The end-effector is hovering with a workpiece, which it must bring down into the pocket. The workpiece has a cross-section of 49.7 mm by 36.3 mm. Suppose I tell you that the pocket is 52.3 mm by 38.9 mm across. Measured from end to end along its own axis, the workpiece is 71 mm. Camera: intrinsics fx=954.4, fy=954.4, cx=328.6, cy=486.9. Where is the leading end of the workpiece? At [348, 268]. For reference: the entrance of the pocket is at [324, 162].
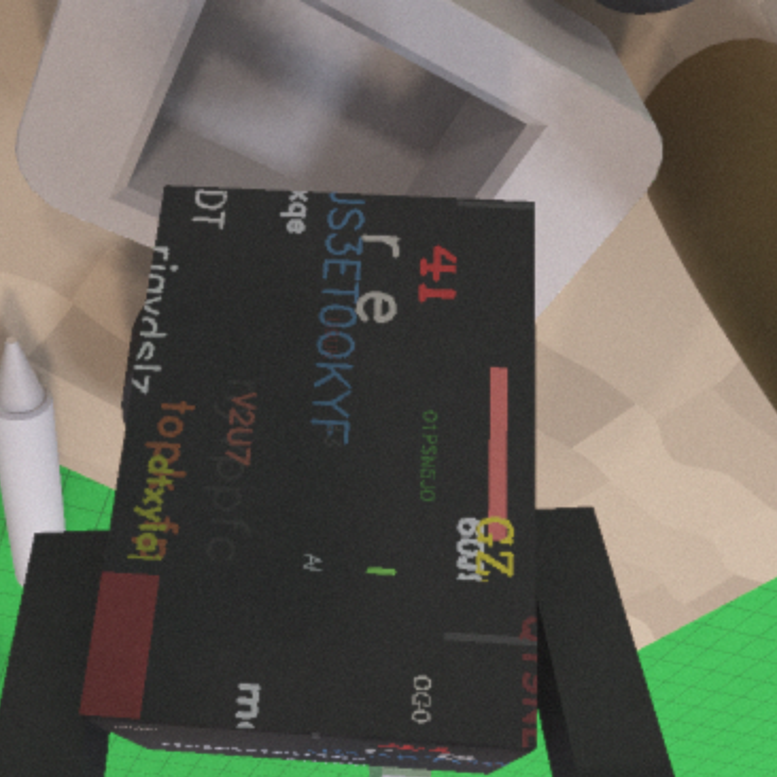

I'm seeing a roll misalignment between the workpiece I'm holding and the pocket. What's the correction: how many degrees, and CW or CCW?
30° CW
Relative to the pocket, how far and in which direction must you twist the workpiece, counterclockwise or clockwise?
Twist it 30° clockwise.
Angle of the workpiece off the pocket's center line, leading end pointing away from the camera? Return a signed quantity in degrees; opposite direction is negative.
-21
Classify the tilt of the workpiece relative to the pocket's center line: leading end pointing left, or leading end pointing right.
Right
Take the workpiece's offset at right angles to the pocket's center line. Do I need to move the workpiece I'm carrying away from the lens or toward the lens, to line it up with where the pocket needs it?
I need to move it toward the lens.
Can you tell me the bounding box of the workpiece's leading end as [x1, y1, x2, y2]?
[164, 183, 535, 336]
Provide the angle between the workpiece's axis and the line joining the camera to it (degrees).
57
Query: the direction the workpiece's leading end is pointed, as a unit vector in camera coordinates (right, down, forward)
[0.07, -0.93, 0.35]
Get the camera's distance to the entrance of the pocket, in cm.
16.1 cm
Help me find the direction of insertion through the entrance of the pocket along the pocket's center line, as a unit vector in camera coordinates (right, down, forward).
[-0.05, -0.75, 0.66]
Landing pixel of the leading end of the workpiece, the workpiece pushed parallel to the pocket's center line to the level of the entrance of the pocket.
[341, 199]
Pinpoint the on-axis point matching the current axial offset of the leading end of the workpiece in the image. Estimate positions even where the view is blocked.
[329, 230]
